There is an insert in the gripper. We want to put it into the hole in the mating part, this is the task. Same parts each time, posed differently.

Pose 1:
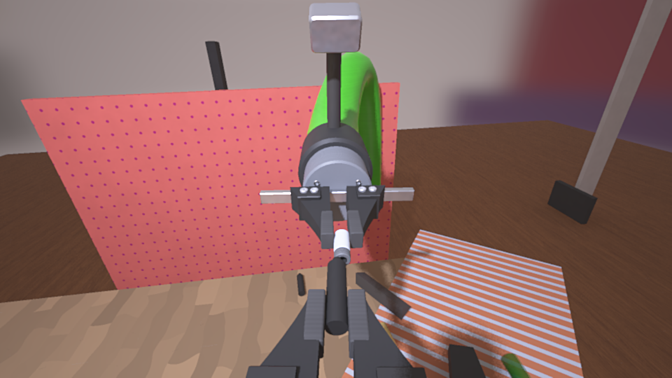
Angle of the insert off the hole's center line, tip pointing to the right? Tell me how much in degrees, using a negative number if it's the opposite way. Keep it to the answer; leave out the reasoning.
0.0
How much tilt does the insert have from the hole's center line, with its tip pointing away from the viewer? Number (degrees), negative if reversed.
0.0
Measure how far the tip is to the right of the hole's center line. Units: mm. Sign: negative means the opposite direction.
-3.2
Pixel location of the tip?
[336, 259]

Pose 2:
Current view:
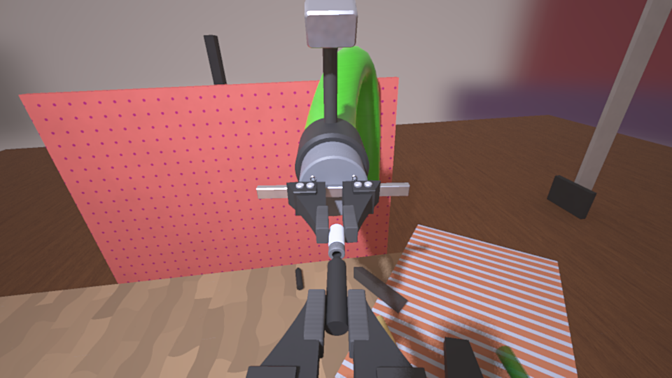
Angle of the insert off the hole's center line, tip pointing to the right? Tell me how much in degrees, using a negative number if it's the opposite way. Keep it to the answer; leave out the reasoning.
0.1
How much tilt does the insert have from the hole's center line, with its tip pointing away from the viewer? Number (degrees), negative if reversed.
-0.1
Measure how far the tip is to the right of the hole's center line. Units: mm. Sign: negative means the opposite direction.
0.1
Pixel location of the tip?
[336, 258]

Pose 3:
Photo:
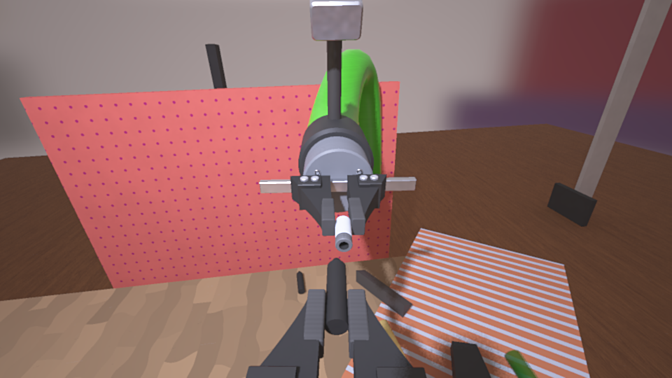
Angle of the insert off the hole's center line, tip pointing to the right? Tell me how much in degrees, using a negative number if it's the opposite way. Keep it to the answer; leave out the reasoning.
-0.2
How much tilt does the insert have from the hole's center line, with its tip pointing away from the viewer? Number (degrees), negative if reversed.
1.3
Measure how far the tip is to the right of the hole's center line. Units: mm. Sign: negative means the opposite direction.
-4.4
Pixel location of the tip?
[336, 260]

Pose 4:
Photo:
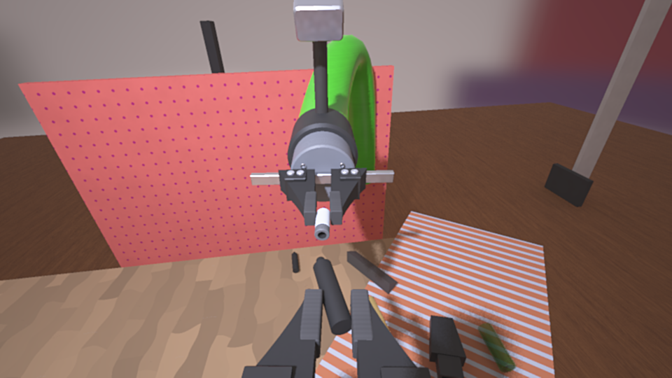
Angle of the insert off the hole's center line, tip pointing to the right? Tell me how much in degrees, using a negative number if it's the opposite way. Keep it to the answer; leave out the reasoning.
-16.2
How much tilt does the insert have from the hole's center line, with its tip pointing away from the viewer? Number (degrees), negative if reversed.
2.9
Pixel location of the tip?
[320, 259]

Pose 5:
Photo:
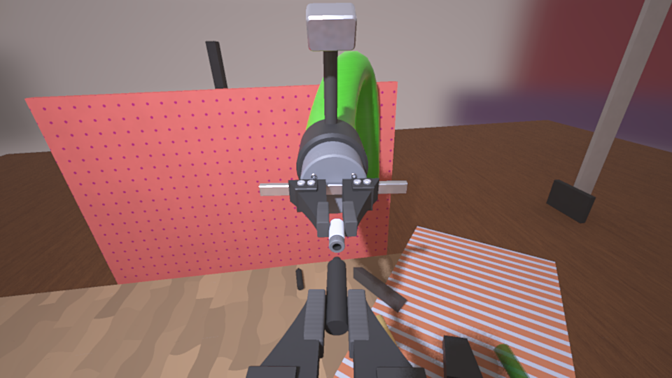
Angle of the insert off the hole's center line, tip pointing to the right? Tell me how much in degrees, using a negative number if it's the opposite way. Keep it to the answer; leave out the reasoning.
0.0
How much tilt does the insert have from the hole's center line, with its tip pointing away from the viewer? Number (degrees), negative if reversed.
0.0
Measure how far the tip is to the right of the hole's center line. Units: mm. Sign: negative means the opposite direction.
0.0
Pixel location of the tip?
[336, 259]

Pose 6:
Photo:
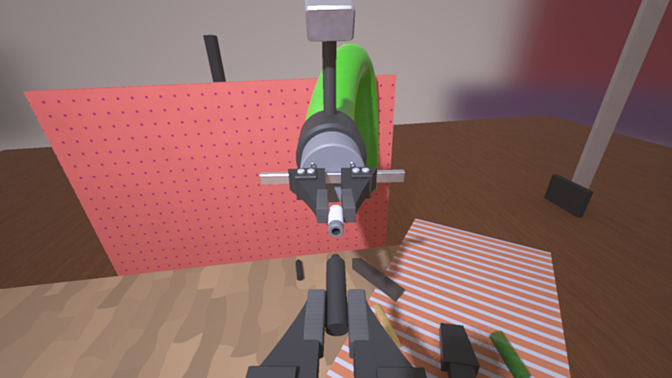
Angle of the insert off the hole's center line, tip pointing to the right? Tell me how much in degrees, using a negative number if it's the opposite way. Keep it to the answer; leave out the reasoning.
-1.0
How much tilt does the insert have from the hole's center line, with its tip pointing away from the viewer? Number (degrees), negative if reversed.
-3.9
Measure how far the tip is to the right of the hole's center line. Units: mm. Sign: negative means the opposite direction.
-0.2
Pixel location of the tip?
[335, 256]

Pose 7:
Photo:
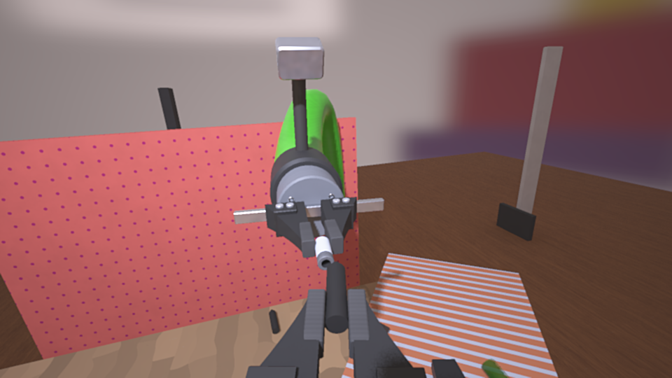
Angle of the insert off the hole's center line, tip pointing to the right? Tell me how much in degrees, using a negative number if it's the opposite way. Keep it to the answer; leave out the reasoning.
8.0
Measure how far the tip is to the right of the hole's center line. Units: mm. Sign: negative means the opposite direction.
5.5
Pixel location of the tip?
[335, 264]
